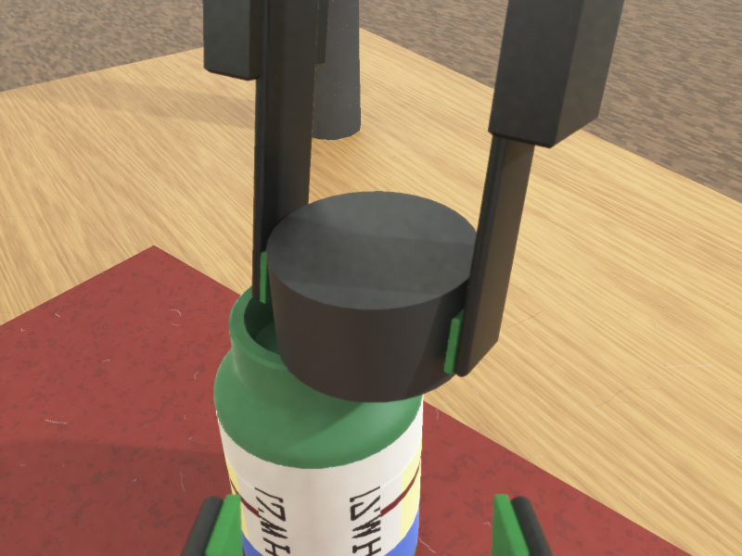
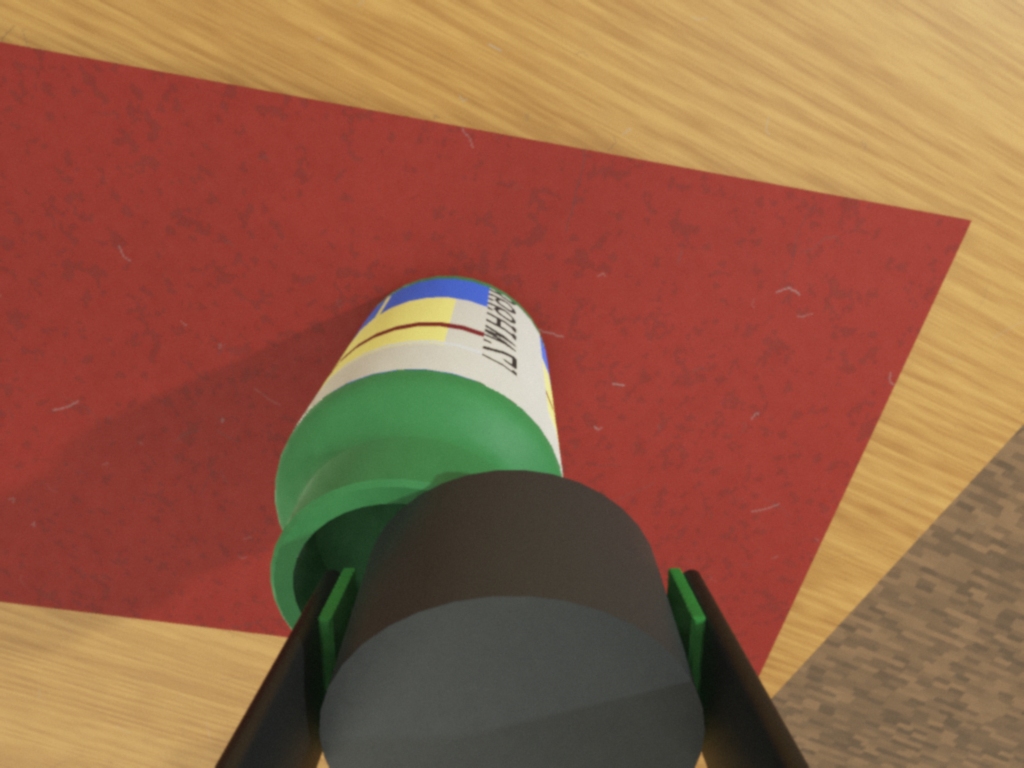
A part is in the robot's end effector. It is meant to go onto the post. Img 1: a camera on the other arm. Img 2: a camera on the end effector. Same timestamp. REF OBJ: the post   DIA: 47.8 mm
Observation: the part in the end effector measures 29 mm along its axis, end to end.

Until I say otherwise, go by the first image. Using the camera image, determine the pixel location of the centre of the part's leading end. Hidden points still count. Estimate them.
(374, 333)

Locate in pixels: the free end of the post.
(313, 311)

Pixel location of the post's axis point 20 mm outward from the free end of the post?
(308, 253)

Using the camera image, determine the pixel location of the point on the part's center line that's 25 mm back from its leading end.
(373, 256)

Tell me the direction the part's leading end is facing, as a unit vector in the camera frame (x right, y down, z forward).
[0.02, 0.81, 0.59]

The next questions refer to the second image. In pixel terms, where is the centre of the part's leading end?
(512, 594)

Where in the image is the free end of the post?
(401, 593)

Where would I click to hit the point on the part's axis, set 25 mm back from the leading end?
(511, 717)

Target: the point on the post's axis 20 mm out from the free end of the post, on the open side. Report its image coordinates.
(380, 687)

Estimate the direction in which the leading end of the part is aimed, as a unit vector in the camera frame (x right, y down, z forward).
[0.00, -0.41, 0.91]

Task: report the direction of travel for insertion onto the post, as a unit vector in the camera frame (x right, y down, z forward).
[0.00, -0.41, 0.91]

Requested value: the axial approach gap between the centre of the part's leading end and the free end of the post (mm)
0 mm

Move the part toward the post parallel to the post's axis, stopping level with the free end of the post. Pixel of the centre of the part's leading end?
(512, 592)

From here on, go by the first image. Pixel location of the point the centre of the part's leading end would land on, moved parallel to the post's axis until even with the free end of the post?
(374, 334)

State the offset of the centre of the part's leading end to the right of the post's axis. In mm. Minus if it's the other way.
+17

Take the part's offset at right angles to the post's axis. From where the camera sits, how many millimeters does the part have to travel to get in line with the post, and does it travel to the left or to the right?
17 mm, to the left

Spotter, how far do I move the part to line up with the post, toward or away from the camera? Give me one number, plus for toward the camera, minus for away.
-11 mm

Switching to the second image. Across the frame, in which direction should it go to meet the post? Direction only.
left

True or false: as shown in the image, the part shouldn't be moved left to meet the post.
False
